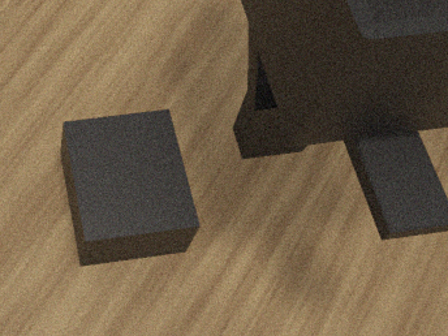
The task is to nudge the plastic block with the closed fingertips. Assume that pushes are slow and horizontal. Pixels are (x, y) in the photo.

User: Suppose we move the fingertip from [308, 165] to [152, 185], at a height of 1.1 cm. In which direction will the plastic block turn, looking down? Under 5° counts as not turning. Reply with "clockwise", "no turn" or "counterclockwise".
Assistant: no turn
